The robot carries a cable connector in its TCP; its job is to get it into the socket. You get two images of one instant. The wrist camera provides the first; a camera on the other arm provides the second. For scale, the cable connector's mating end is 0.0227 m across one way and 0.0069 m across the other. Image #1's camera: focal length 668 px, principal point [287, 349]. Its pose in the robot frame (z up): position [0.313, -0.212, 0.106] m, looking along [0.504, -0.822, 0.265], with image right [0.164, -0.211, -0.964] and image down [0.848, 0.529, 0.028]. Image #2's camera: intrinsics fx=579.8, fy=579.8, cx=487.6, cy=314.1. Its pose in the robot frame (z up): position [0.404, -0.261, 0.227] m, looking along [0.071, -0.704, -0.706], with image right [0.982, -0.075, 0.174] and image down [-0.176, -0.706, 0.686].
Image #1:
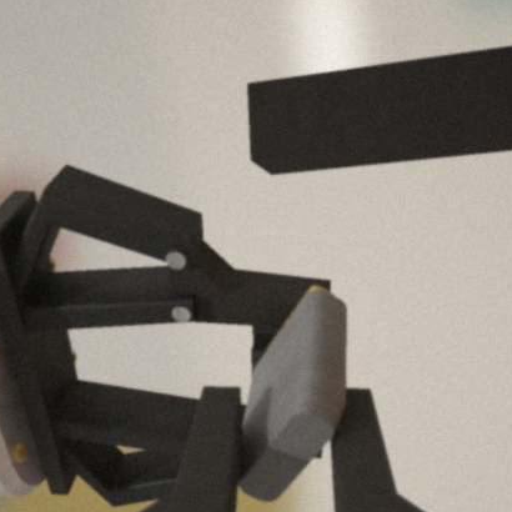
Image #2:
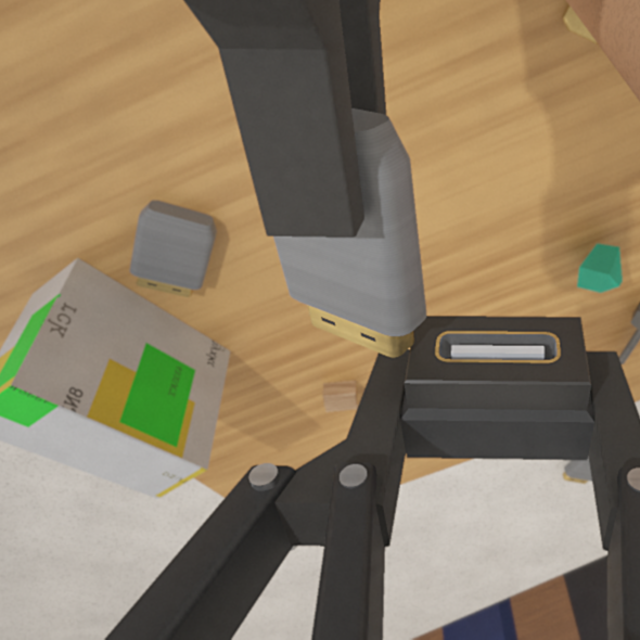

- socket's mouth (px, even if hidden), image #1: [287, 408]
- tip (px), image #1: [300, 325]
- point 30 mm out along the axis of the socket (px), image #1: [266, 497]
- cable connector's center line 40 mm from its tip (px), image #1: [286, 446]
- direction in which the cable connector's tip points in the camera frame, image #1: [0.08, -0.58, 0.81]
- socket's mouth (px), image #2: [497, 346]
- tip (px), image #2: [362, 332]
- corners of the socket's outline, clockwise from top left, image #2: [440, 333], [555, 334], [557, 360], [437, 359]
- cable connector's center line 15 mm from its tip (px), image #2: [349, 268]
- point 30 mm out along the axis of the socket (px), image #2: [498, 215]
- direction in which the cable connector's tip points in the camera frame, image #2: [0.02, 0.79, 0.61]
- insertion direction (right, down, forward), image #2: [0.00, 0.74, 0.67]
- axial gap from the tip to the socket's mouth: 1 mm
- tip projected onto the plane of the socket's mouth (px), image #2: [362, 335]
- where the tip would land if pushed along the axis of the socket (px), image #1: [301, 322]
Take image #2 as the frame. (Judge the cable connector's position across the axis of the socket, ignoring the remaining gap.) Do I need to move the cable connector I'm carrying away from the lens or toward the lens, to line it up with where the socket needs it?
I need to move it toward the lens.
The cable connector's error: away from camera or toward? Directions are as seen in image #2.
Away from the camera.
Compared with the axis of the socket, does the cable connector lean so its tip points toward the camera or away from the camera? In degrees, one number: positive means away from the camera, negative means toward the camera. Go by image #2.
-4.7
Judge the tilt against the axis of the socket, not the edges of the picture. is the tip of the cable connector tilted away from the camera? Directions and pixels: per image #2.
no
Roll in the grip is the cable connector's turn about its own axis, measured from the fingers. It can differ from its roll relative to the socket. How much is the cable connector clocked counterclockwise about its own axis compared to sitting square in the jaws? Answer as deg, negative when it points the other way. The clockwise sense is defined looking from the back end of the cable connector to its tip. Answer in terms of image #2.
-29.3
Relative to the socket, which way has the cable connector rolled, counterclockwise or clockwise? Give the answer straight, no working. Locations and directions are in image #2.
clockwise
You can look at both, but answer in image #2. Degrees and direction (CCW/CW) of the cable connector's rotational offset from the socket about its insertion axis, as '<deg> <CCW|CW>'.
29.2 CW
